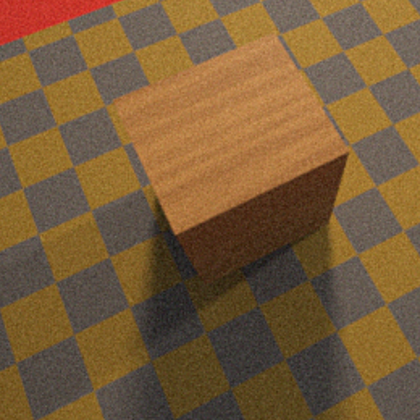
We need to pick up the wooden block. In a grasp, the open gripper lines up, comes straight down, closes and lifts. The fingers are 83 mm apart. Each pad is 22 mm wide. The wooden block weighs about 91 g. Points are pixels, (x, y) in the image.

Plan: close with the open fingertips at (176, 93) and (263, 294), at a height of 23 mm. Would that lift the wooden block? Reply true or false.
true
